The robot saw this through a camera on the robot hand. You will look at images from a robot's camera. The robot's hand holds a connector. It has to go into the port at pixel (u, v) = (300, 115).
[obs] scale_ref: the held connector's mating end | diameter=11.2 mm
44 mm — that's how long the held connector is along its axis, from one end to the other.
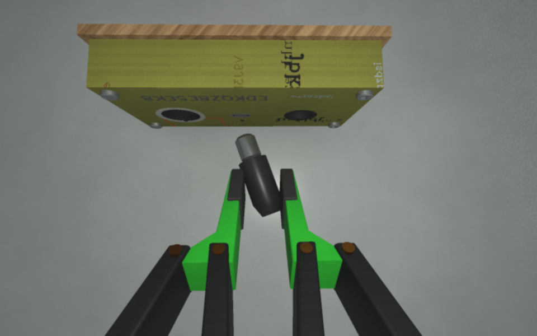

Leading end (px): (243, 136)
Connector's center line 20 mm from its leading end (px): (256, 171)
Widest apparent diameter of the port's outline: 23 px
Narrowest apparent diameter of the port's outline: 7 px
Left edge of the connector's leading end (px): (237, 139)
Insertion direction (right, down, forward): [-0.01, -0.99, 0.10]
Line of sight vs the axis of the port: 73 degrees
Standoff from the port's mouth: 9.0 mm
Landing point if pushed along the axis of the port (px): (243, 120)
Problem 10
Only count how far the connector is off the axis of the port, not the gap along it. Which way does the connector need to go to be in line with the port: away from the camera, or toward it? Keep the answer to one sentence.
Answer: It needs to go toward the camera.
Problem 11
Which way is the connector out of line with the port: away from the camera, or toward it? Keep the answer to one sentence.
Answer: It is out of line away from the camera.
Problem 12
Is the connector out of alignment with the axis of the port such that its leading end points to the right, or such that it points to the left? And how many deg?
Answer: 19 degrees left
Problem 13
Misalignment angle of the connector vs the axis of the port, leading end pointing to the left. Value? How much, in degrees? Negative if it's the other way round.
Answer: 19
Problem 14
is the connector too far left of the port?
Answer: yes
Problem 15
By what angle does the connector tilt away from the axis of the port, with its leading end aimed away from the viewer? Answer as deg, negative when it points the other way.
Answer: 2
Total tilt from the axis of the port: 20 degrees
